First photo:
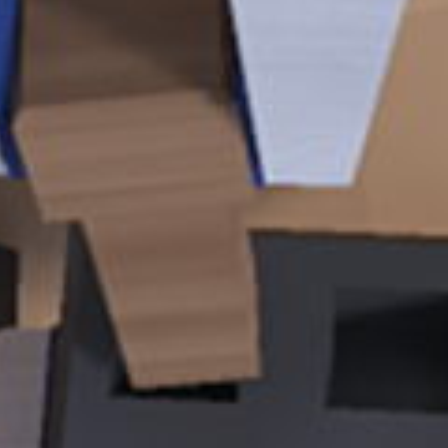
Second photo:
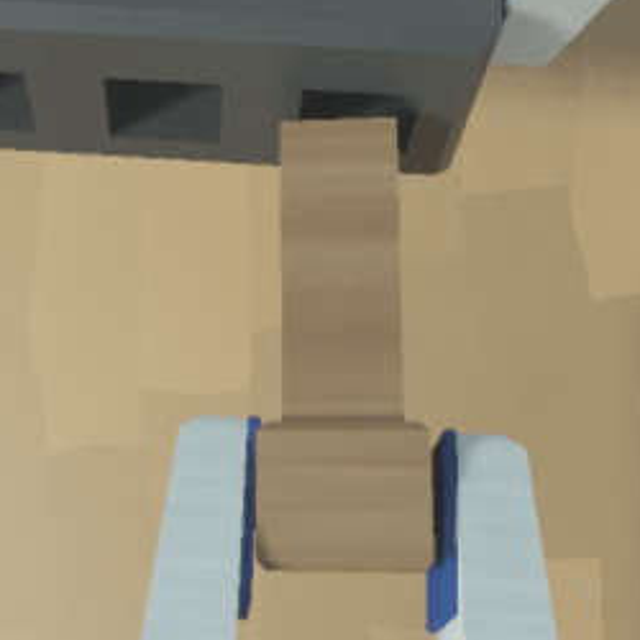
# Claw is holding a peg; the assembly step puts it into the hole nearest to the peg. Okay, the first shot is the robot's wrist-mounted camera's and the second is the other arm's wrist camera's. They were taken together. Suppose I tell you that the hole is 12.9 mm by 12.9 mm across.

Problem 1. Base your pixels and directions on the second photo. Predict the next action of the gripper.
Tilt the peg's rear end 2° left and 11° closer to the camera, pivoting on its tip. Twist it 7° clockwise, as seen from its rear end. Move the peg 0.18 cm right and 0.06 cm closer to the camera. Then slide it straight in.
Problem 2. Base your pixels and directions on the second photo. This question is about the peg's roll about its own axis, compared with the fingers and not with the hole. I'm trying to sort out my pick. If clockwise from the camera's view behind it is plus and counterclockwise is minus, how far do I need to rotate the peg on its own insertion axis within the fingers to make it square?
7°
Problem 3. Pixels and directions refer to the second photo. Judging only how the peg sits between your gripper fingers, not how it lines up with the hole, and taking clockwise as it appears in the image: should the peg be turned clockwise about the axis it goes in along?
Yes
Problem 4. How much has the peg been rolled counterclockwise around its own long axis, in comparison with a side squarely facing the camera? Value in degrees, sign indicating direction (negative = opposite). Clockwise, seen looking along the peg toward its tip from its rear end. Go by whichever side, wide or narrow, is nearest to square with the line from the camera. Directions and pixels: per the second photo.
+1
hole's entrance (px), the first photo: (178, 339)
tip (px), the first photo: (194, 327)
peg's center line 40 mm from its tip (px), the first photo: (135, 78)
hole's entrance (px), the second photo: (356, 123)
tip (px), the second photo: (339, 137)
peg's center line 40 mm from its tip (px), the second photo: (345, 499)
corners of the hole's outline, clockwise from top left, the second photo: (302, 89), (423, 96), (405, 154), (294, 147)
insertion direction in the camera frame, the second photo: [0.07, -0.92, 0.39]
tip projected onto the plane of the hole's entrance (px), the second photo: (340, 125)
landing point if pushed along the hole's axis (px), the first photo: (196, 332)
